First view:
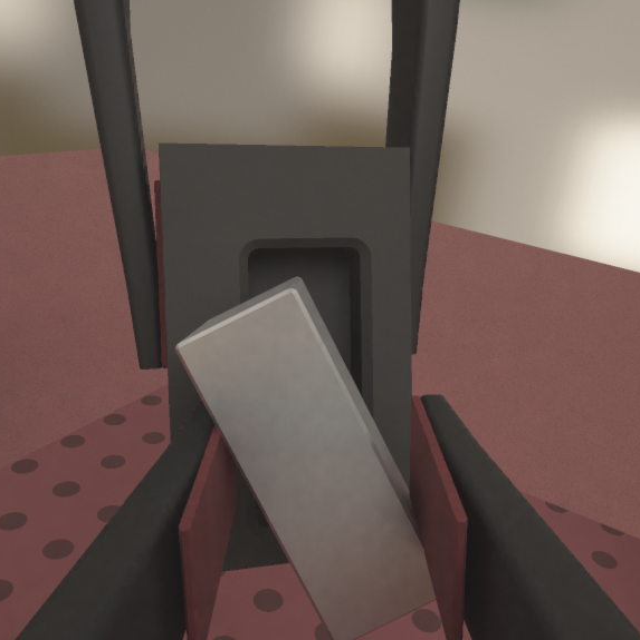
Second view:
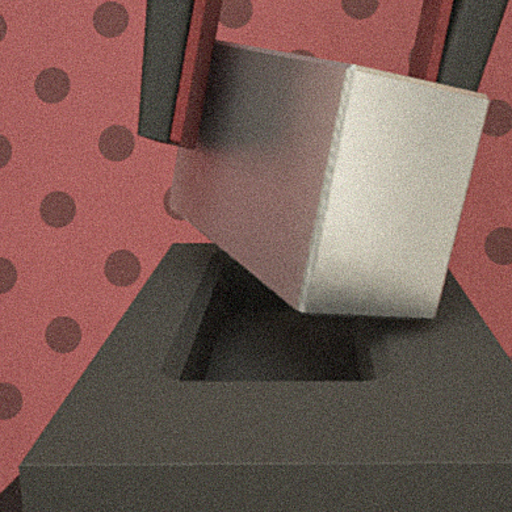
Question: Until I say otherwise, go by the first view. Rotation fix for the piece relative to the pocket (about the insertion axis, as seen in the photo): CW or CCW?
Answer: CW
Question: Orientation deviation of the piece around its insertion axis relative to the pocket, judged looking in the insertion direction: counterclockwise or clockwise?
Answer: counterclockwise
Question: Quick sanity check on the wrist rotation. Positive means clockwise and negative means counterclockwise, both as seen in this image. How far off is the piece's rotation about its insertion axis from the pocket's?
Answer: -26°
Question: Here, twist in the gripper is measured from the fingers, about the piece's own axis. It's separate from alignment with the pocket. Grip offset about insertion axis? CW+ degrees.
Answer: -26°
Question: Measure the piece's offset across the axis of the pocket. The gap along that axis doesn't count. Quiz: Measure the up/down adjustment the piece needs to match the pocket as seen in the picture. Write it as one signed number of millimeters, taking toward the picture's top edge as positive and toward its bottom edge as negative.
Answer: +5.8 mm
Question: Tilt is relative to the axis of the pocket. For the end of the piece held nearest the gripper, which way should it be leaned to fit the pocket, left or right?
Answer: right
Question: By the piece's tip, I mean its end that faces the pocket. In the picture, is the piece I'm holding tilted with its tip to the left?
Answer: No
